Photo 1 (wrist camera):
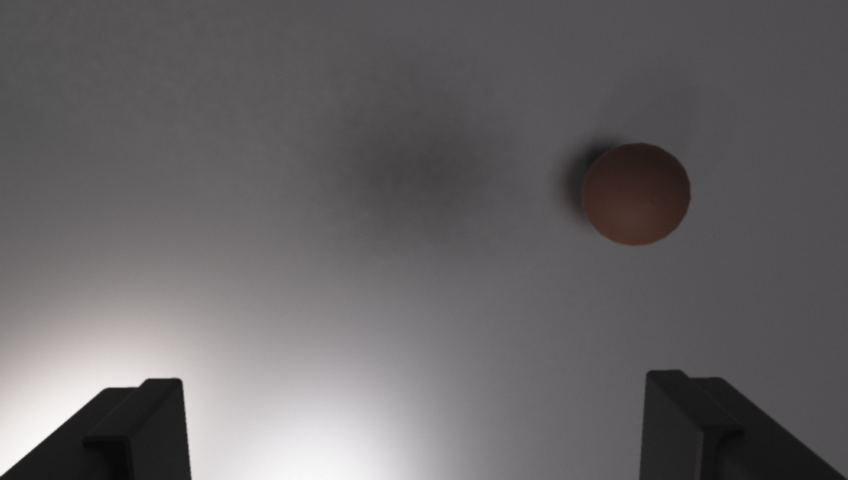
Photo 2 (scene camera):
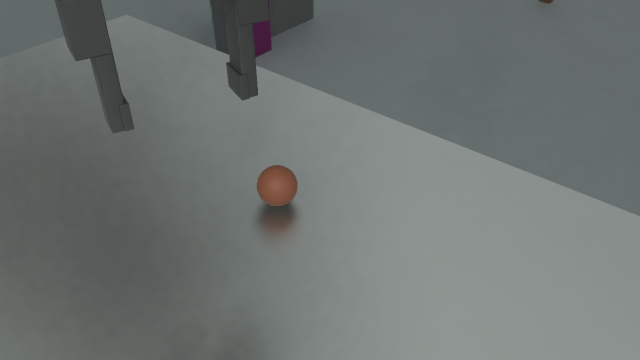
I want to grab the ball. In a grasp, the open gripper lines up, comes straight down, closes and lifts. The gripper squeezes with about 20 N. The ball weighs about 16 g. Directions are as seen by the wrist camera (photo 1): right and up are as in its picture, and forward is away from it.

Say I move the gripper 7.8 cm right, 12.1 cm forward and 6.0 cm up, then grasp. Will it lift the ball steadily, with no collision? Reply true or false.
true

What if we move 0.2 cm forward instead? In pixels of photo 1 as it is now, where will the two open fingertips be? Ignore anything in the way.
(193, 444) and (637, 436)

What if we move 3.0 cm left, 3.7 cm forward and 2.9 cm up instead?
(123, 268) and (453, 264)

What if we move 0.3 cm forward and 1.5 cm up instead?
(197, 358) and (634, 351)

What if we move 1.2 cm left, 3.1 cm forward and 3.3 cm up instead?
(191, 248) and (535, 244)

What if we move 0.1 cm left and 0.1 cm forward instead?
(183, 446) and (630, 438)

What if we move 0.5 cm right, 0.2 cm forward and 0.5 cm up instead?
(220, 415) and (664, 407)

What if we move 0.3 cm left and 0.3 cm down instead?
(171, 467) and (621, 459)
